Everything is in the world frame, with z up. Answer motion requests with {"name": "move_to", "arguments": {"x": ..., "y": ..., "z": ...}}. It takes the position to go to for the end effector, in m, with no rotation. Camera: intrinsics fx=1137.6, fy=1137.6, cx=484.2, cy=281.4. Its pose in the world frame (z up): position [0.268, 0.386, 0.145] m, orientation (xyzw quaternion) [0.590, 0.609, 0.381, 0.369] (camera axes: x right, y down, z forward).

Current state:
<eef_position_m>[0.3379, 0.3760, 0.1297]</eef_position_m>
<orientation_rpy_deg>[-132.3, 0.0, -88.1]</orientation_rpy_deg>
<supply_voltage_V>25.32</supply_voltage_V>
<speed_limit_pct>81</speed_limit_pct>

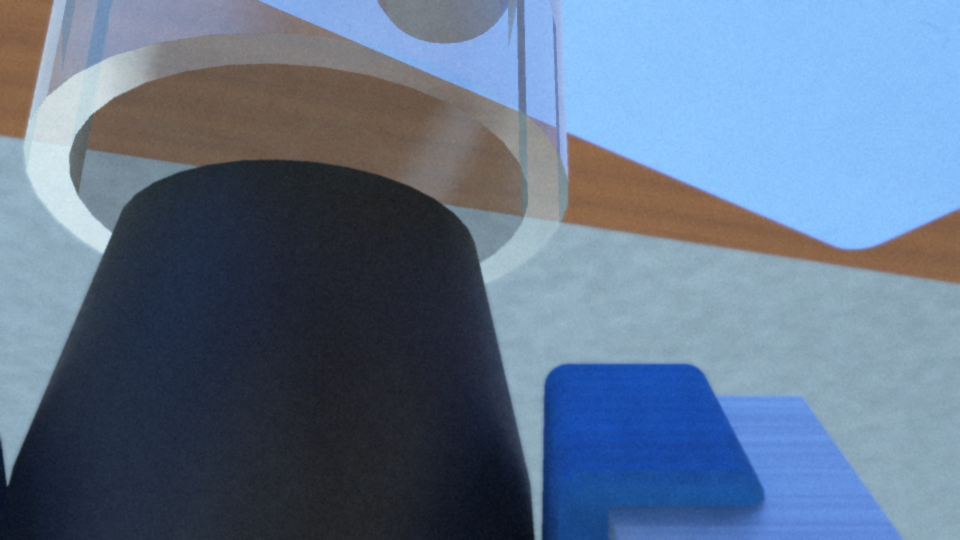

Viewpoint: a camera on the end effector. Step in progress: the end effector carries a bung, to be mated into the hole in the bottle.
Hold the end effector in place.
{"name": "move_to", "arguments": {"x": 0.3379, "y": 0.3760, "z": 0.1297}}
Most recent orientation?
[-132.3, 0.0, -88.1]
